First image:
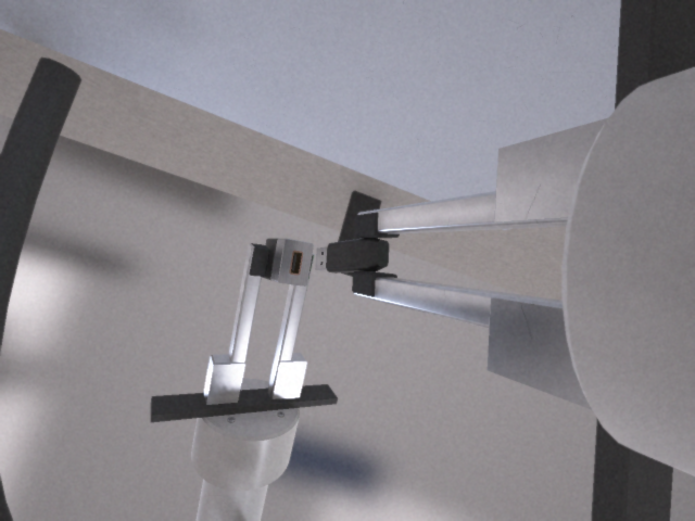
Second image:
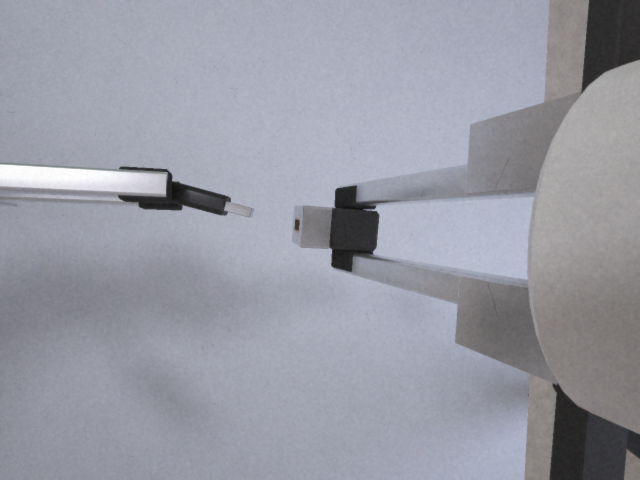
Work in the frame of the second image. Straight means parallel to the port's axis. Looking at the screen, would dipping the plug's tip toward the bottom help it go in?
No

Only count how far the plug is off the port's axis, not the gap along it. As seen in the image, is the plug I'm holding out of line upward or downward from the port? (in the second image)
upward

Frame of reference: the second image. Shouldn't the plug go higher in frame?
No

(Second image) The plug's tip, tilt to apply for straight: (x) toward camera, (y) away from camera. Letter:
y

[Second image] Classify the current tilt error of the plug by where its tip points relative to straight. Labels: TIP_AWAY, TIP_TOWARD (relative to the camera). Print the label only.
TIP_TOWARD

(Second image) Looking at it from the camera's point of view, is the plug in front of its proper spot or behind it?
behind
